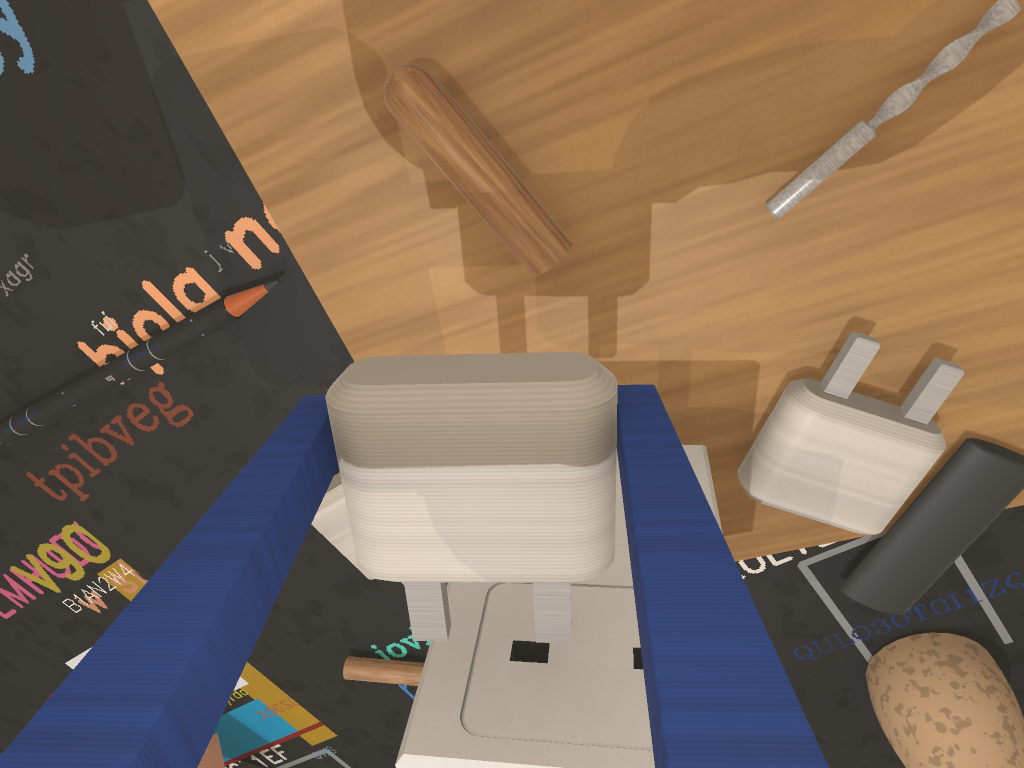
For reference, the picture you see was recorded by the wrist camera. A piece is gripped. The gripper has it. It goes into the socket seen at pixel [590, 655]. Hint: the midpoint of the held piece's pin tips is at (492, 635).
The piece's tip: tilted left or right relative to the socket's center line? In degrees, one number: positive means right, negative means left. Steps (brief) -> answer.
Tip at (492, 635)
50 mm back along its center line: (471, 387)
If it were straight, that would be at (462, 397)
The difference has a component of 8.2 px right
At about 6.81 px/mm, that's 8.2 / 6.81 = 1.2 mm
Its back end leans asin(1.2 / 50) = 1° that way, so its tip points left
Final answer: -1

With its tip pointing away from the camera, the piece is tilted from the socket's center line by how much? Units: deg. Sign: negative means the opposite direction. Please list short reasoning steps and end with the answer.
Tip at (492, 635)
50 mm back along its center line: (471, 387)
If it were straight, that would be at (462, 397)
The difference has a component of 9.2 px farther from the camera
At about 3.4 px/mm, that's 9.2 / 3.4 = 2.7 mm
Its back end leans asin(2.7 / 50) = 3° that way, so its tip points closer to the camera
Final answer: -3

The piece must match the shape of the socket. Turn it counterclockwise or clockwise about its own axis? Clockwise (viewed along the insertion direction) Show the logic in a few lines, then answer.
Across its tip, its midline runs from (415, 634) to (571, 636)
Matched to the socket, that would run from (416, 630) to (571, 640)
So it's rolled about 4° counterclockwise
Final answer: clockwise

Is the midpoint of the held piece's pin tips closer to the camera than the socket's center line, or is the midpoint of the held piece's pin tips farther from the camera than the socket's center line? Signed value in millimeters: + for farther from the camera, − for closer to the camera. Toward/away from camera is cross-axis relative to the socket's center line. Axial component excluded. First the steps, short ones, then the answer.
Tip at (492, 635), socket at (590, 655)
Gap along the axis ≈ 4.0 mm
Pushed straight in, it lands at (494, 650)
Its miss has a component of 11.7 px farther from the camera
Scale that way ≈ 4.58 px/mm
Offset = 11.7 / 4.58 = 2.6 mm
Final answer: 2.6

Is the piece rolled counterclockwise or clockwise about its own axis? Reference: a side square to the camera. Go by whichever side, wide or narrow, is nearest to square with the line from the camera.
clockwise
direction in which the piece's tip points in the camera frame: [0.05, 0.90, 0.44]
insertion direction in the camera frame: [0.08, 0.87, 0.49]
